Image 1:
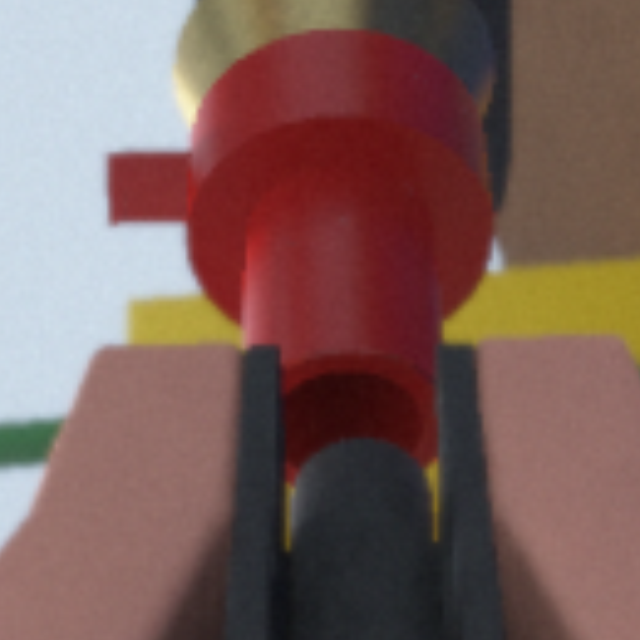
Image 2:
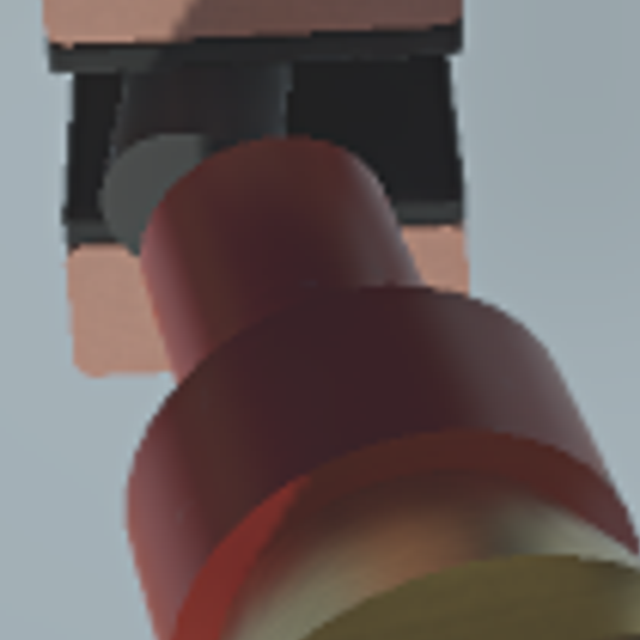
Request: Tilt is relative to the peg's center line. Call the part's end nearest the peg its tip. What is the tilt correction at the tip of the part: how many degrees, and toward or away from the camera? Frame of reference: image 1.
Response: 17° toward the camera
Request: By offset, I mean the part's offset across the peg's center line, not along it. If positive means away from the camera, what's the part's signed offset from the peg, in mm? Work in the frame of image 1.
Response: -4.6 mm
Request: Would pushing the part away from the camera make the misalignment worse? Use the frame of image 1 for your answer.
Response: No
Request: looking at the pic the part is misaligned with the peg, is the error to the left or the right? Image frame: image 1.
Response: to the left
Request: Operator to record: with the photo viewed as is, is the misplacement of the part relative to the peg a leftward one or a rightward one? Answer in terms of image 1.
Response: Leftward
